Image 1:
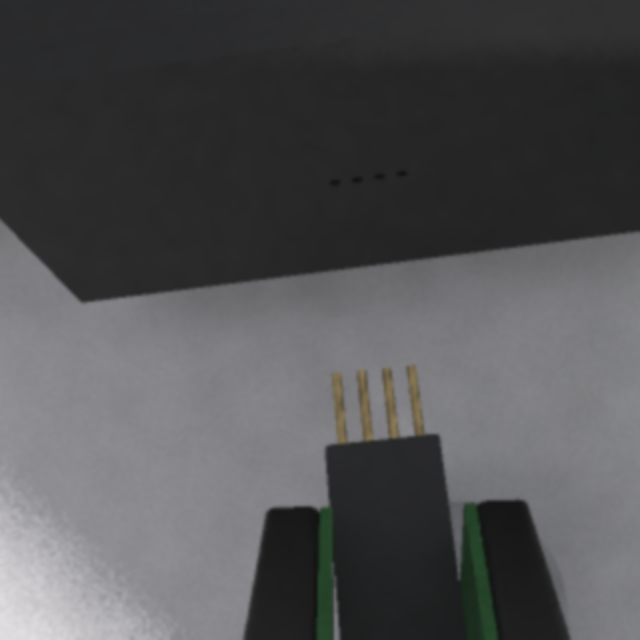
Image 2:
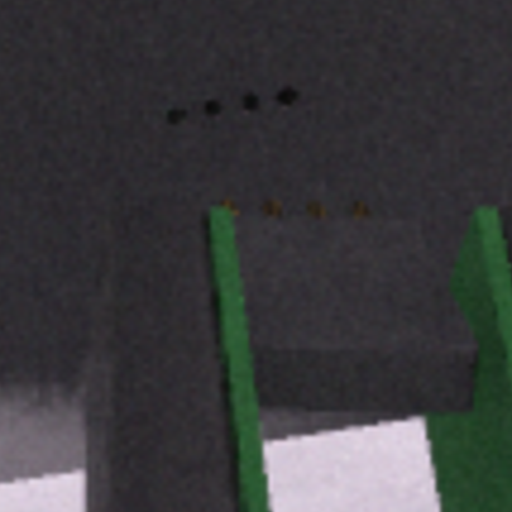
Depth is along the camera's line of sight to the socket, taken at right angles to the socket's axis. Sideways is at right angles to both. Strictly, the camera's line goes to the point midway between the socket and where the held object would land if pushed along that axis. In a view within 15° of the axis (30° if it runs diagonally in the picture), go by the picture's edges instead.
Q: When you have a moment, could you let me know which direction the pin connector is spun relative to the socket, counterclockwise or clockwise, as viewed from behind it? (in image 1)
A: Clockwise
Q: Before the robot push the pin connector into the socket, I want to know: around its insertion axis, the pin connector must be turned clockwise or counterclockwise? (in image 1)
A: Counterclockwise
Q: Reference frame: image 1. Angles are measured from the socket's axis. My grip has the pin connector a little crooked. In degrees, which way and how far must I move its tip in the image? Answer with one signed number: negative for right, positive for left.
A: -2.6°
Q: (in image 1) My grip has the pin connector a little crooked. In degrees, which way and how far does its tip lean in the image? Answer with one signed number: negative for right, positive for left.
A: 2.6°
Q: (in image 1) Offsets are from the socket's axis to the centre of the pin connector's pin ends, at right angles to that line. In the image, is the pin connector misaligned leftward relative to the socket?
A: Yes
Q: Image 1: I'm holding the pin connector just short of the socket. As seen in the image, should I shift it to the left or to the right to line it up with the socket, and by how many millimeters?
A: To the right, 0.7 mm
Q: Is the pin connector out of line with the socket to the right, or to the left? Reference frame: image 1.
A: left
